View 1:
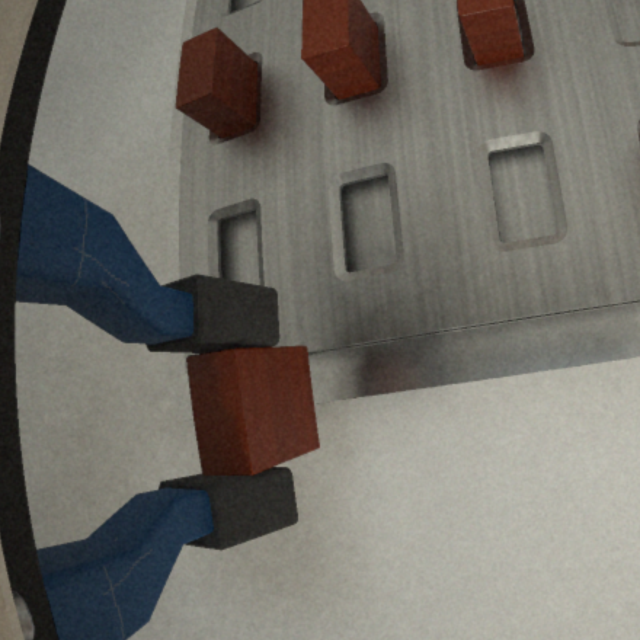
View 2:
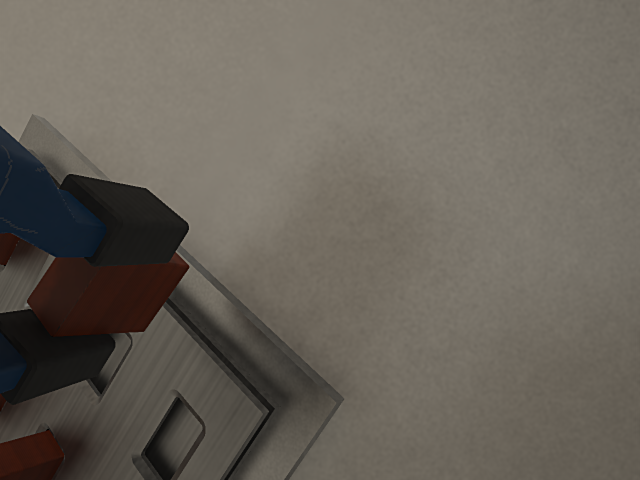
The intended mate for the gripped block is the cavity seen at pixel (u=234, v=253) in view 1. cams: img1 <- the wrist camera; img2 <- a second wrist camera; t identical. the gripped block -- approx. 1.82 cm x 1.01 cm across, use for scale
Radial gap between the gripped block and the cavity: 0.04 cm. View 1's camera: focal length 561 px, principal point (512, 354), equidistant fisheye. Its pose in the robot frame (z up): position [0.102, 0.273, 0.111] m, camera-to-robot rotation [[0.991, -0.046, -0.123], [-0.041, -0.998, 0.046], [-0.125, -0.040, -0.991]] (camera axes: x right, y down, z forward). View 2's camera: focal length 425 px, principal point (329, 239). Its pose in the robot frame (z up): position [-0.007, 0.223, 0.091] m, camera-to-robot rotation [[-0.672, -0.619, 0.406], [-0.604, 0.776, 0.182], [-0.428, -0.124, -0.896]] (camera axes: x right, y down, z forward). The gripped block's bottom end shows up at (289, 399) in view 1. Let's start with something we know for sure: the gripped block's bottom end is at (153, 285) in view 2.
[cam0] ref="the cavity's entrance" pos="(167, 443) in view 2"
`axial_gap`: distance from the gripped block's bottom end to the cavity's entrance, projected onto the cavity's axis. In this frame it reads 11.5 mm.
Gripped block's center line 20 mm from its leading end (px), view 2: (71, 279)
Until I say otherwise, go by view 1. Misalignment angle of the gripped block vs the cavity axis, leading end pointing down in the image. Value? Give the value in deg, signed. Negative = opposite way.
-4.8
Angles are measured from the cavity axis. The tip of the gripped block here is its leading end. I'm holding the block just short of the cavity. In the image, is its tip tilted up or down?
Up
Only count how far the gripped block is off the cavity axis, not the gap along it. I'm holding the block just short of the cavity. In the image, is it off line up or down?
down
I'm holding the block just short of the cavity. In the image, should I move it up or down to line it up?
up
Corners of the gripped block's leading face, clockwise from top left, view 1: (261, 351), (307, 344), (320, 448), (274, 450)
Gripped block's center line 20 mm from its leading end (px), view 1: (221, 413)
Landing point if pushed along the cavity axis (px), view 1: (318, 397)
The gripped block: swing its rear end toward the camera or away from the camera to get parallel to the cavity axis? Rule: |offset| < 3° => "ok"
ok
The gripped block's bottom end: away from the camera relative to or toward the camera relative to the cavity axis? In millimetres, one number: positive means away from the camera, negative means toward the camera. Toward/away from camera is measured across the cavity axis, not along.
-27
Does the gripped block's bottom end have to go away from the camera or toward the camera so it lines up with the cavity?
Away
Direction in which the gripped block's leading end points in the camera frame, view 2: [0.35, 0.16, 0.92]
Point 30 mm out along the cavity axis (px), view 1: (140, 220)
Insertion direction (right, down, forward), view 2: [0.43, 0.12, 0.90]
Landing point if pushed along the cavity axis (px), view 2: (191, 287)
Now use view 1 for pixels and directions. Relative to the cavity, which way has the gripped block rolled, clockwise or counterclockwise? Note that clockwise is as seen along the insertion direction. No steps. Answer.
Clockwise
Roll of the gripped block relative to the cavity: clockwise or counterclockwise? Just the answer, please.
Clockwise
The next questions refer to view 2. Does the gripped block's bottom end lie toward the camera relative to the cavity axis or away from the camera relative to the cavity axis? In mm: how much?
Toward, 13 mm
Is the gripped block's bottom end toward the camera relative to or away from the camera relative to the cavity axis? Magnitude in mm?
Toward, 13 mm
